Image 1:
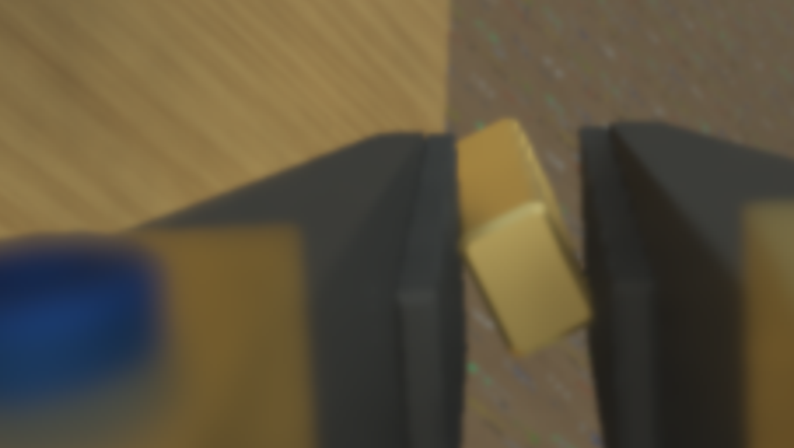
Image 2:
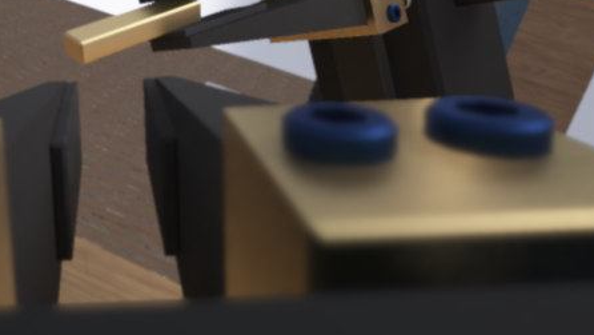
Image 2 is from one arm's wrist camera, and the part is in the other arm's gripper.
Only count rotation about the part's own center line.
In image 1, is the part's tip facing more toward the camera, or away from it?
away

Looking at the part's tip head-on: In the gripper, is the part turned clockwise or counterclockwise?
clockwise

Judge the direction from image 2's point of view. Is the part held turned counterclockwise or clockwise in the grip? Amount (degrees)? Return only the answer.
23° clockwise

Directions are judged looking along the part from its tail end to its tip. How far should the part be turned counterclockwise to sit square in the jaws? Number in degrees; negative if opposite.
-23
